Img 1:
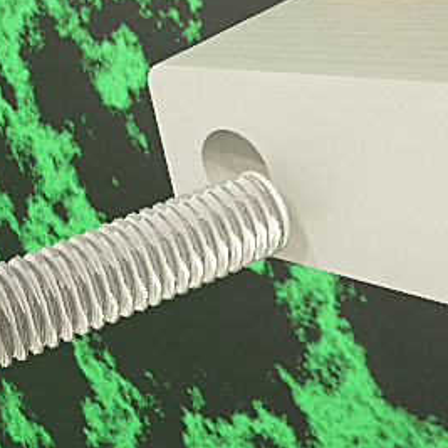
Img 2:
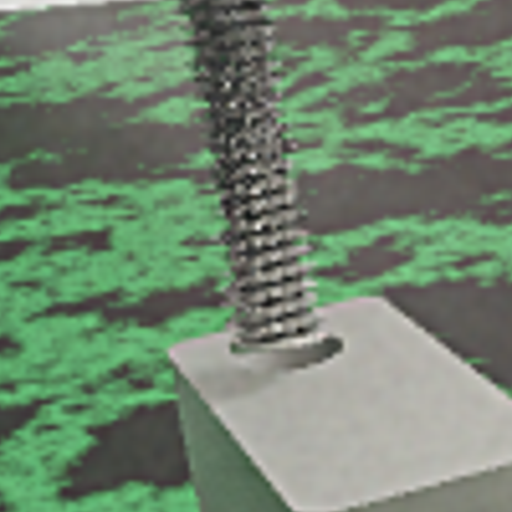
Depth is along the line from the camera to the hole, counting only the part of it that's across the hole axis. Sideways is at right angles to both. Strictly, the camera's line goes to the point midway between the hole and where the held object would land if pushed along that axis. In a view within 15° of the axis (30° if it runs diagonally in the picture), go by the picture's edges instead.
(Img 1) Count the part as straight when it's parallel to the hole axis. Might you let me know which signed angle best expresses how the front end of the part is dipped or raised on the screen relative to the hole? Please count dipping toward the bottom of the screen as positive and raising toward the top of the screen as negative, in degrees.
+11°
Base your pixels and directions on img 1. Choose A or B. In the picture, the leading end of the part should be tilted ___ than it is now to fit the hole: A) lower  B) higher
B
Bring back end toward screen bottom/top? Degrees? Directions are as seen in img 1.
Toward screen bottom, 11°
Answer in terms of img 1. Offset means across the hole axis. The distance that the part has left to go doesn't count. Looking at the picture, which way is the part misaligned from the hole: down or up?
Down
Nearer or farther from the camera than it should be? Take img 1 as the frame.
nearer
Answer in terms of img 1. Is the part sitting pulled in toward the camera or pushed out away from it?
Pulled in toward the camera, 3.8 mm.
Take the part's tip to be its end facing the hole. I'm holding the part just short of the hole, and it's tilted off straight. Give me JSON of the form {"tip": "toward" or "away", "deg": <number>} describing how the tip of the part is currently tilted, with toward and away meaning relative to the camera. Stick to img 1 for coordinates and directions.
{"tip": "toward", "deg": 9}
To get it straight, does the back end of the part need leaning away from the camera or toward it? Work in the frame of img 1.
Toward the camera
